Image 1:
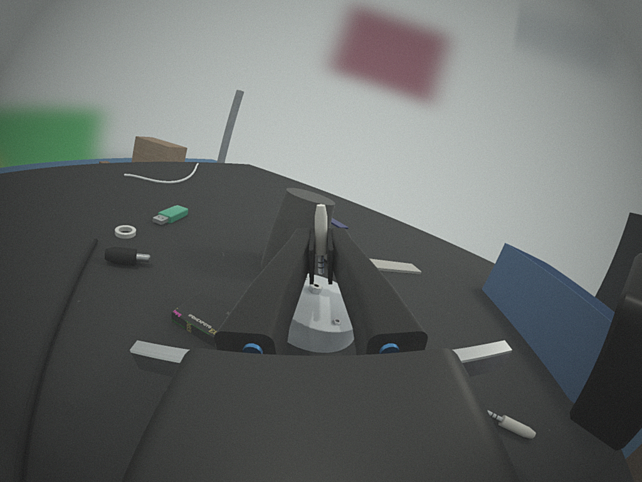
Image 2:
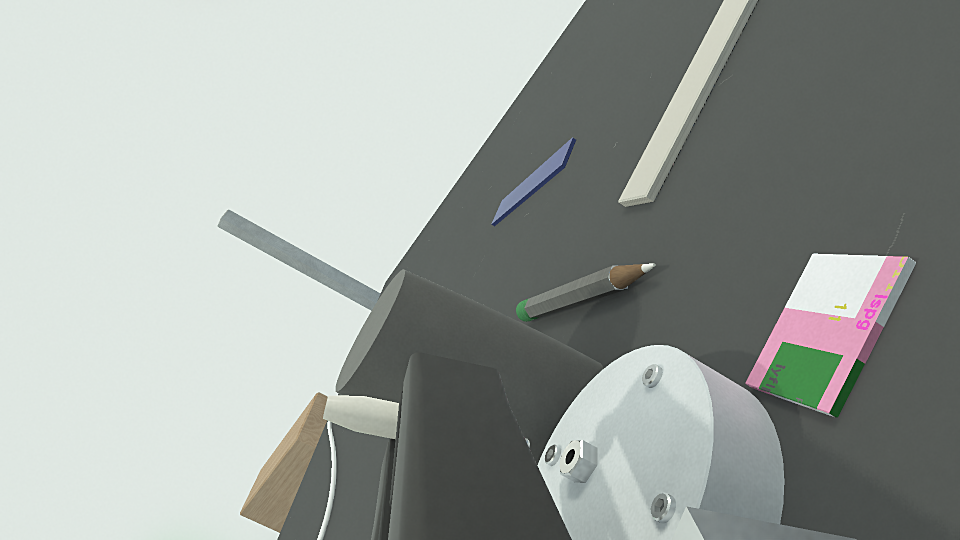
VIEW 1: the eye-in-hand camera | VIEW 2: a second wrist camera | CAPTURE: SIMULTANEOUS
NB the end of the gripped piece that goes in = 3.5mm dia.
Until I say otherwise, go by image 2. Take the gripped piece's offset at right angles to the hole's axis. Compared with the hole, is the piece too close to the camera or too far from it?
Too close

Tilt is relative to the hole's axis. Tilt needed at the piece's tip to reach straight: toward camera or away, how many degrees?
Away, 7°

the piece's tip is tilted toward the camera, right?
yes

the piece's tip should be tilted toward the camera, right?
no

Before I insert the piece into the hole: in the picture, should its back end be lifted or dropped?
Lifted

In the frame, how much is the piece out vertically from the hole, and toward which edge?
2.5 mm, toward the bottom edge
